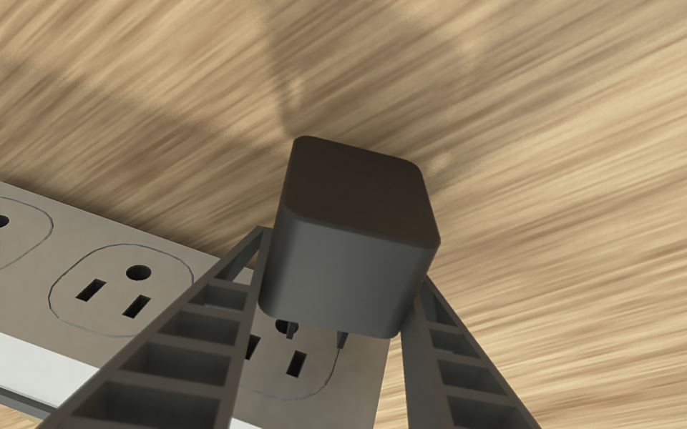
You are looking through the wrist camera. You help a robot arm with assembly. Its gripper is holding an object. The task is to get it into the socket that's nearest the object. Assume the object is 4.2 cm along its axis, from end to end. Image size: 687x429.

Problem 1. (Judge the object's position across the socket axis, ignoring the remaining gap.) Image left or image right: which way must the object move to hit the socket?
Image left
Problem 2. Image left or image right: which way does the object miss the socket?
Image right
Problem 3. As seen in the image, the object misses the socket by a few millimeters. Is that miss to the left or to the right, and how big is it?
To the right, 8 mm
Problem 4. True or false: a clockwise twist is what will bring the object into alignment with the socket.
True
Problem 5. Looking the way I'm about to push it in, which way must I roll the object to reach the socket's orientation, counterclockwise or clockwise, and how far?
Clockwise, 13°.
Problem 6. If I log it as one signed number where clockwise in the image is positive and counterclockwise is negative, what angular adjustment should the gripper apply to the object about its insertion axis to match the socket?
13°
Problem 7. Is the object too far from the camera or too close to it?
Too far from the camera, by 3 mm.
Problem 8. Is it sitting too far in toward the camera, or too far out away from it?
Too far out away from it
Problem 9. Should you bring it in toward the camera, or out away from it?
In toward the camera
